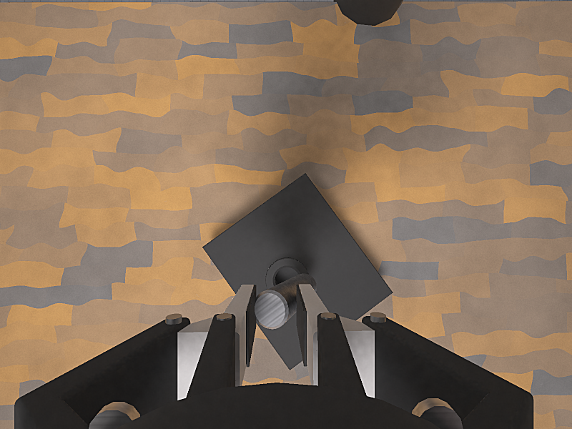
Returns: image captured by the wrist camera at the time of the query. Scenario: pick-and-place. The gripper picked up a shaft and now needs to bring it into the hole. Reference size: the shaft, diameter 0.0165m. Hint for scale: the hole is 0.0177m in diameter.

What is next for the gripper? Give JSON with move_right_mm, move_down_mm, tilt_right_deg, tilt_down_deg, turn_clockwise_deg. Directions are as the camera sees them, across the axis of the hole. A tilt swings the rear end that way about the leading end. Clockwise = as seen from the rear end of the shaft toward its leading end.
{"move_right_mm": -10.6, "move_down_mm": -0.7, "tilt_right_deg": 20, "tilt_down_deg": 3, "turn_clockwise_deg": 0}
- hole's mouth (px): [287, 280]
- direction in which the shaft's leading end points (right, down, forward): [0.32, 0.09, 0.94]
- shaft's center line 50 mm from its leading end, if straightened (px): [316, 309]
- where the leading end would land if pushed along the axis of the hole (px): [302, 281]
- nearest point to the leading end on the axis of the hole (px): [288, 285]
